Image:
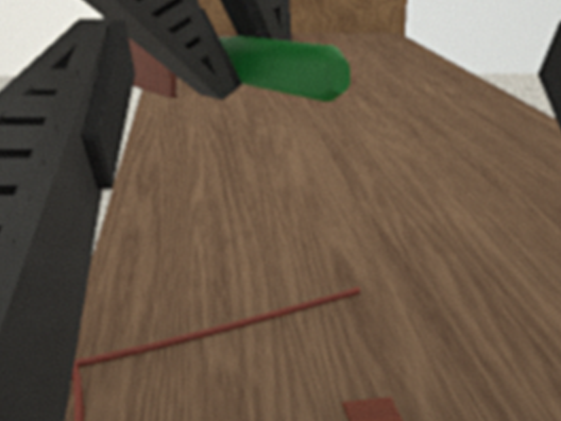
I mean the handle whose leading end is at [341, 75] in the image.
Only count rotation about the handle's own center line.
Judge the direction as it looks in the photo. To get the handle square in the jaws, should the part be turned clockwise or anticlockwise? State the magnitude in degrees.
Anticlockwise, 27 degrees

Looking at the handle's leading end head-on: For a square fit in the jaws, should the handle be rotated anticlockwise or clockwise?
Anticlockwise
